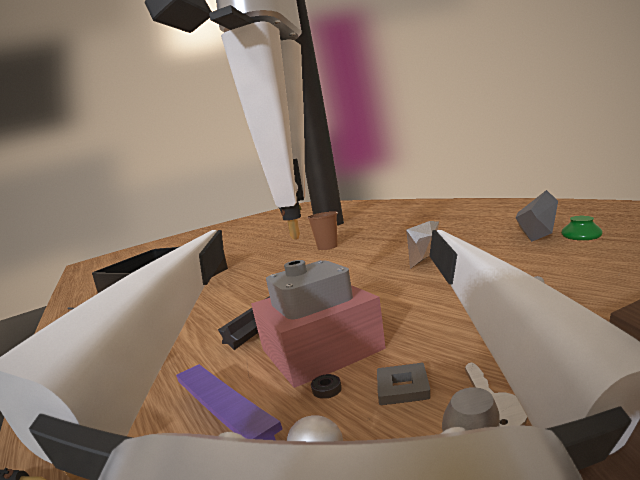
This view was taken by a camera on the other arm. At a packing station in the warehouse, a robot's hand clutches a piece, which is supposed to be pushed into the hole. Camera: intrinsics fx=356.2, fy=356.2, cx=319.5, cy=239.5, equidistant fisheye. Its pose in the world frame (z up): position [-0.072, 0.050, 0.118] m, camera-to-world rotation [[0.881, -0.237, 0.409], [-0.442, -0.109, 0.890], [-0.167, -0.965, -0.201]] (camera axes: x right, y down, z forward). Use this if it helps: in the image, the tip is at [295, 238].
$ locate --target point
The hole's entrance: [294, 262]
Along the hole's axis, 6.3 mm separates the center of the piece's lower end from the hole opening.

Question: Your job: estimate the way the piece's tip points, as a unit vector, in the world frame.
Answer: [0.02, 0.06, -1.00]

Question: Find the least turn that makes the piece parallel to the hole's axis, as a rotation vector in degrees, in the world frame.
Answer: [-3, 1, 0]

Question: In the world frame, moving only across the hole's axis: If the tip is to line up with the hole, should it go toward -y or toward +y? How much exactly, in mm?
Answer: 42 mm -y

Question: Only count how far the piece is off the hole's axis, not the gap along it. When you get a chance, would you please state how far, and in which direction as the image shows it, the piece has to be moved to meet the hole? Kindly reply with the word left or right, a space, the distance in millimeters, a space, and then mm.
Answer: left 4 mm

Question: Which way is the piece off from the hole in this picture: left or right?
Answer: right

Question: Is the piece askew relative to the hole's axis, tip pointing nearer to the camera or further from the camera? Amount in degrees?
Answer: 4° further

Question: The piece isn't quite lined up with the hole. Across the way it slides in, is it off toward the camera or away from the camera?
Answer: away

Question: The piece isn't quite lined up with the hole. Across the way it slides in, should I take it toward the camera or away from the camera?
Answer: toward

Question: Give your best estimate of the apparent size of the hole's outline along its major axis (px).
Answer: 12

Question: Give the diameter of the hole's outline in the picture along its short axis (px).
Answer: 3

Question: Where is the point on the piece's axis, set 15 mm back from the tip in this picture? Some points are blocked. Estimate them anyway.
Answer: [292, 219]

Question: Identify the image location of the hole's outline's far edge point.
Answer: [294, 261]

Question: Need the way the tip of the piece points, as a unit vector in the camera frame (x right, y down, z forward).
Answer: [0.15, 0.95, 0.26]

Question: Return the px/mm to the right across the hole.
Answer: 1.6

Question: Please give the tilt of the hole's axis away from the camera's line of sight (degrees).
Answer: 76

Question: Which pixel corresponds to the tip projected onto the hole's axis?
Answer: [292, 253]

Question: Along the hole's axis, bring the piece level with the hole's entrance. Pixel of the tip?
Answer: [297, 246]
